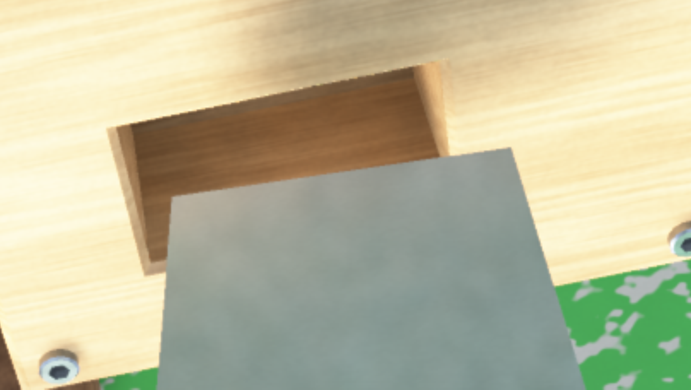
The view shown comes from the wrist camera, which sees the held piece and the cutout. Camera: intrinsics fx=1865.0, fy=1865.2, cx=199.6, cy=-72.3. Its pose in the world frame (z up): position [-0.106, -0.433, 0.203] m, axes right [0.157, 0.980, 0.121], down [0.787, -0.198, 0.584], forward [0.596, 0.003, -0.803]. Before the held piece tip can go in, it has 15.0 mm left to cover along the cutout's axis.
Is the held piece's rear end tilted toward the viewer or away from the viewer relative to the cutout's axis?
toward
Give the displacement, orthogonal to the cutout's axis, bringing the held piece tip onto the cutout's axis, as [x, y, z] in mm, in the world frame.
[0.7, -4.4, 0.0]
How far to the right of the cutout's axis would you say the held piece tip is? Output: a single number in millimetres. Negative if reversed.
4.4
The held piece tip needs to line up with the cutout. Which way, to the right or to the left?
left
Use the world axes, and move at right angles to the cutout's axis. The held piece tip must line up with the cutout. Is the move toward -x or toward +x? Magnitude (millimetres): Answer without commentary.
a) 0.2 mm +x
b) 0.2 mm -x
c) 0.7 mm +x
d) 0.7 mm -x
c
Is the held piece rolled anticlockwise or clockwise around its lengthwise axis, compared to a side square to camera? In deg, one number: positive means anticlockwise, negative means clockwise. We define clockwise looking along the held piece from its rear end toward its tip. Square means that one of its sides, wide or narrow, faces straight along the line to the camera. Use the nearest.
3
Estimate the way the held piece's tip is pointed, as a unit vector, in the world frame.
[0.31, 0.09, -0.95]
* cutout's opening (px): (291, 171)
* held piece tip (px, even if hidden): (354, 256)
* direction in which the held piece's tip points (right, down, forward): [0.02, -0.33, 0.94]
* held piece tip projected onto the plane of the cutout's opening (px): (329, 159)
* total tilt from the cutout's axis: 19 deg
